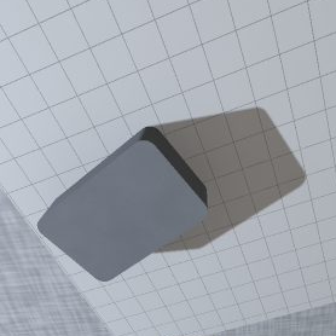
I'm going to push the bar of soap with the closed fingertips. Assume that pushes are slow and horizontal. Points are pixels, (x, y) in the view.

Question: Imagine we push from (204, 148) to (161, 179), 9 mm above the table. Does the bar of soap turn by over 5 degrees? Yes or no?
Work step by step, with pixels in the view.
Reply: In the view, it goes mostly left.
The center of mass is at (125, 208).
The push's line passes through the center of mass.
Pushing left, through the center of mass, slides it with almost no turn.
Answer: No
